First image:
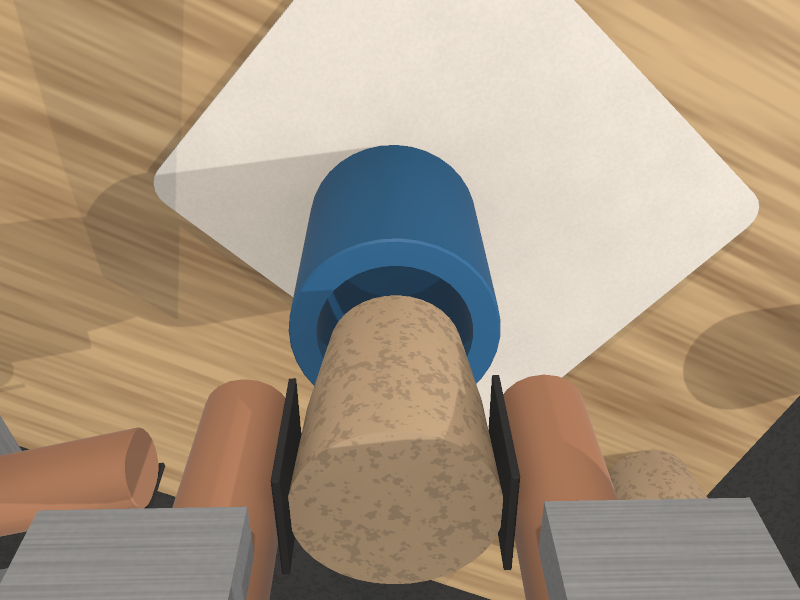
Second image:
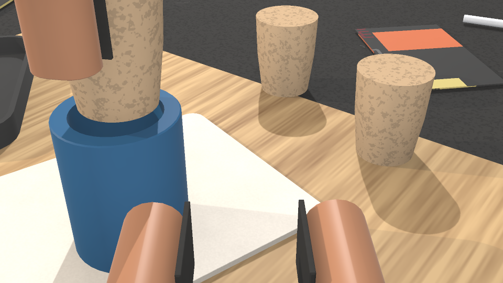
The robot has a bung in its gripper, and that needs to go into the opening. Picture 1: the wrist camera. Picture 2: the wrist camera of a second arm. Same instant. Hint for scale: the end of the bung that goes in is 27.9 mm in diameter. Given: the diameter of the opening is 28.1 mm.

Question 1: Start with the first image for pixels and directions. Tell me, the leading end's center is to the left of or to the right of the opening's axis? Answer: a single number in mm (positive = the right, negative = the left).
0.0
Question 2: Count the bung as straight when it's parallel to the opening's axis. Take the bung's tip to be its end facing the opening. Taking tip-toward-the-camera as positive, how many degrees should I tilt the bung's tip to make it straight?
-2 degrees
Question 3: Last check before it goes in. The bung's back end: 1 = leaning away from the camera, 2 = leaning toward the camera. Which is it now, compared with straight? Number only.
1
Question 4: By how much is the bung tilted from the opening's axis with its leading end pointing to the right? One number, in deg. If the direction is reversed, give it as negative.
0
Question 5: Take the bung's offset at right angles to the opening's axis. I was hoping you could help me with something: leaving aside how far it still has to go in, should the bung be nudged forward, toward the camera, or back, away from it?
forward
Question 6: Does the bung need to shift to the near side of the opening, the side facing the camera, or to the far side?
near
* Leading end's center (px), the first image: (395, 351)
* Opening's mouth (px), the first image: (395, 334)
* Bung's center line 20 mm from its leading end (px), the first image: (395, 427)
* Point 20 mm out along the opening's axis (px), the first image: (396, 404)
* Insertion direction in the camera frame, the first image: [-0.02, -0.51, 0.86]
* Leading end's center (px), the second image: (118, 101)
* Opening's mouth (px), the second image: (116, 112)
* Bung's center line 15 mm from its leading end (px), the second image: (113, 54)
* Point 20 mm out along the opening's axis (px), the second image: (106, 48)
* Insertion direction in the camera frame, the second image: [0.00, 0.85, 0.53]
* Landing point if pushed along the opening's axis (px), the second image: (120, 112)
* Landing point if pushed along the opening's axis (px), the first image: (395, 340)
